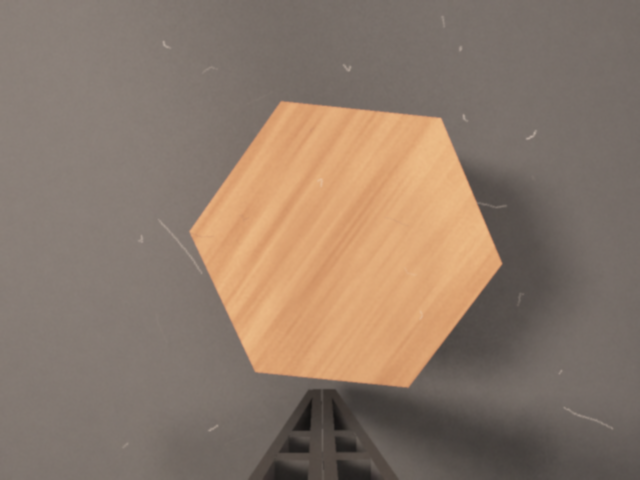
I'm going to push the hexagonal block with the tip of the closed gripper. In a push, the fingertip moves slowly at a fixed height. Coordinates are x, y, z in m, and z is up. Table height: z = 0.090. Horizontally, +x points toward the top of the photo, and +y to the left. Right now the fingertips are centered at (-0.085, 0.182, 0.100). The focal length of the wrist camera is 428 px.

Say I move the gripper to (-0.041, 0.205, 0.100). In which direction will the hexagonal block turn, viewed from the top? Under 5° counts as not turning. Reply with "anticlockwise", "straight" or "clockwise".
clockwise

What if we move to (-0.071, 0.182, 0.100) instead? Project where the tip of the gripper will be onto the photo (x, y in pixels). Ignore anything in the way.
(322, 355)
